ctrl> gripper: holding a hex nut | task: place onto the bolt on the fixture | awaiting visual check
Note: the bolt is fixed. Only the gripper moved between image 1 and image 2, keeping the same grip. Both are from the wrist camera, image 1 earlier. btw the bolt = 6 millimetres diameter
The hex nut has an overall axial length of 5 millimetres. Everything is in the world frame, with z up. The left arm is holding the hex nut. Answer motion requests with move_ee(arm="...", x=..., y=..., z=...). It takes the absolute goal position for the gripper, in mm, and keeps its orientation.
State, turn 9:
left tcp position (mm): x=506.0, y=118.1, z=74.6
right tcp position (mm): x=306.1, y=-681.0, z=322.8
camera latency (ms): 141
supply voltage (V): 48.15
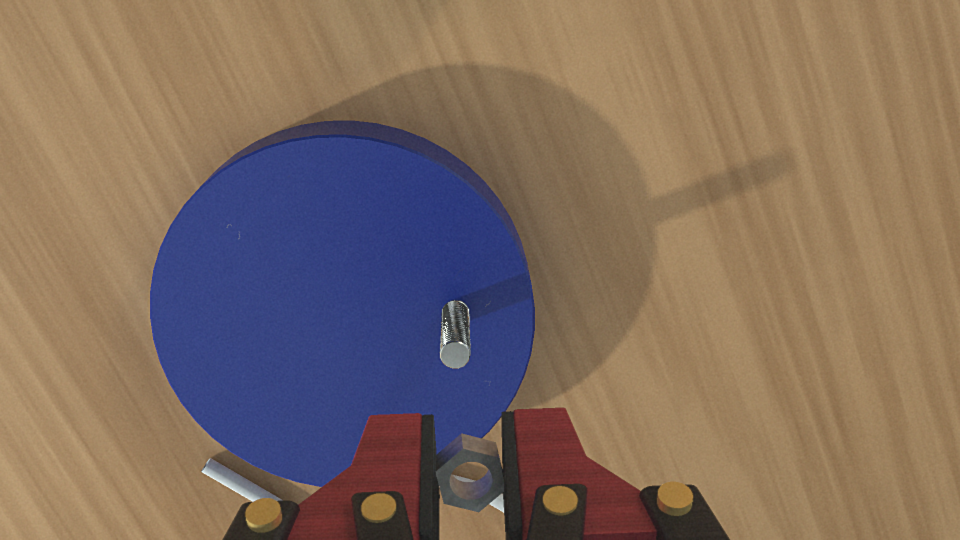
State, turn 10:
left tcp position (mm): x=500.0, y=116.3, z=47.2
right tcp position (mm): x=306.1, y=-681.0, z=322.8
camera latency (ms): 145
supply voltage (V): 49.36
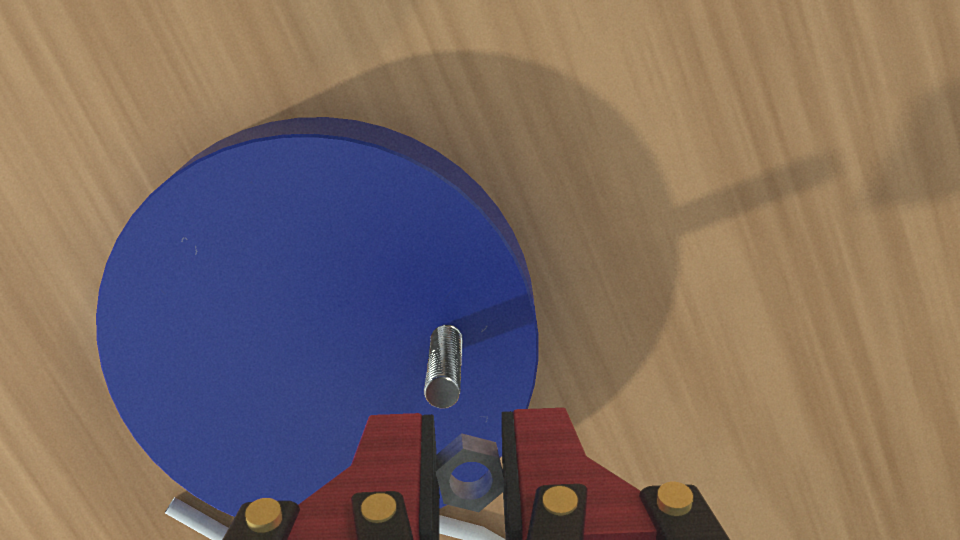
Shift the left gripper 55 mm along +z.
move_ee(arm="left", x=500.0, y=116.3, z=102.2)
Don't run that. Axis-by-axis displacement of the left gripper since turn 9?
x=-6.0, y=-1.8, z=-27.4
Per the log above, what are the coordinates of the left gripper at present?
x=500.0, y=116.3, z=47.2
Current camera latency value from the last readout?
145 ms
